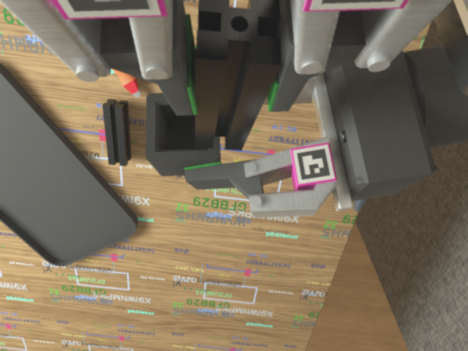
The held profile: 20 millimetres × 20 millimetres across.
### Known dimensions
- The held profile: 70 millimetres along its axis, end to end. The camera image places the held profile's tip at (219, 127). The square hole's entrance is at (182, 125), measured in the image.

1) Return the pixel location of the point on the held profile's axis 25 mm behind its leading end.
(224, 103)
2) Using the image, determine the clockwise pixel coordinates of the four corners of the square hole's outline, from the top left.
(158, 103), (205, 102), (207, 147), (157, 149)
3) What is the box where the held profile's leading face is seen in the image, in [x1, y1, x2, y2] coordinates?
[195, 104, 242, 150]
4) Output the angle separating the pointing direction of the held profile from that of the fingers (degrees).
5.9
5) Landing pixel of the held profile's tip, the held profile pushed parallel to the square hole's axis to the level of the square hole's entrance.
(219, 130)
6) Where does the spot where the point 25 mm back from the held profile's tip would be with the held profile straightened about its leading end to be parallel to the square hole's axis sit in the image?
(217, 102)
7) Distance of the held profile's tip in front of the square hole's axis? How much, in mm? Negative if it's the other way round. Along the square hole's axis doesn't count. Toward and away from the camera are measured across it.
6.2
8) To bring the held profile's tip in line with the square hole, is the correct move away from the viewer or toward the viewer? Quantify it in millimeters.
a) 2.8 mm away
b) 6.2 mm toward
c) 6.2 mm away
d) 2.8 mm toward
c
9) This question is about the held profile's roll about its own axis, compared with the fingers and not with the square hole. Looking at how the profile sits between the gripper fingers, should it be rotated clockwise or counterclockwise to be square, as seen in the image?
Counterclockwise
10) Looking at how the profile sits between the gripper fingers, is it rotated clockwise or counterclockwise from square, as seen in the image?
Clockwise
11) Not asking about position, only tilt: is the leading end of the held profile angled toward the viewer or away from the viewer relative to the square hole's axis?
Away
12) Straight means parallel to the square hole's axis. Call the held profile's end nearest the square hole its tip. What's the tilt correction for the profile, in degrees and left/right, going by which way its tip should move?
5.5° right
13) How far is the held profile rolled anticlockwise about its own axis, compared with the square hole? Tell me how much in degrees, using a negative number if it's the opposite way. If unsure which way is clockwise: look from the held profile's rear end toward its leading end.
-4.0
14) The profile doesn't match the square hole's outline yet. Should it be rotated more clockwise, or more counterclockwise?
It should be rotated more counterclockwise.
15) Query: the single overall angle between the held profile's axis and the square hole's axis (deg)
5.8
